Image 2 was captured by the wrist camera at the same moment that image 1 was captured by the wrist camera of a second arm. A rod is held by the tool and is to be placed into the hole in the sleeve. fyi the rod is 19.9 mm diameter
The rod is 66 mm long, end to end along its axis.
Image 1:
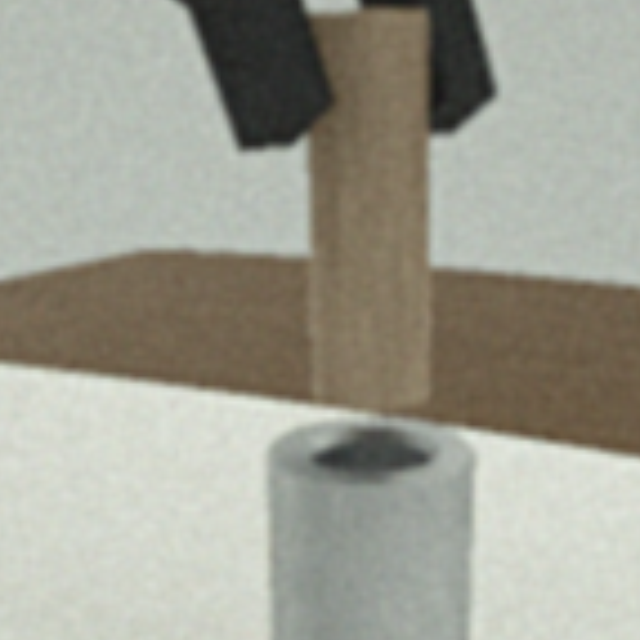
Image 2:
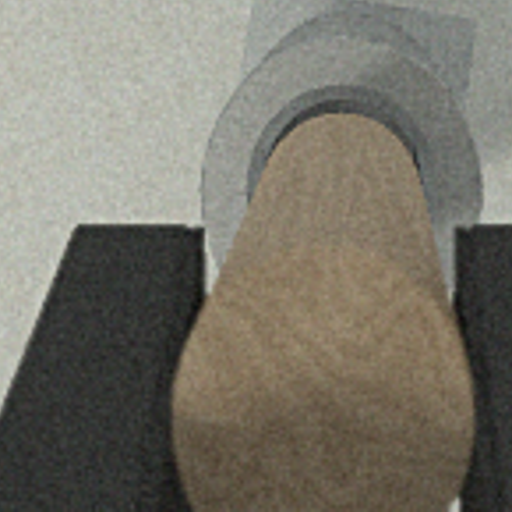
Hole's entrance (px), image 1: x=370, y=448
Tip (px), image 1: x=371, y=393
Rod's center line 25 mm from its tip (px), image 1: x=369, y=252
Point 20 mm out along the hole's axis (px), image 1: x=369, y=339
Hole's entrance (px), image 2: x=342, y=187
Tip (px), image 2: x=340, y=201
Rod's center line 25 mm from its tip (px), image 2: x=336, y=254
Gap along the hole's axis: 10.2 mm
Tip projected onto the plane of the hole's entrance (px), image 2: x=341, y=184
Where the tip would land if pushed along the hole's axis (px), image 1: x=371, y=449
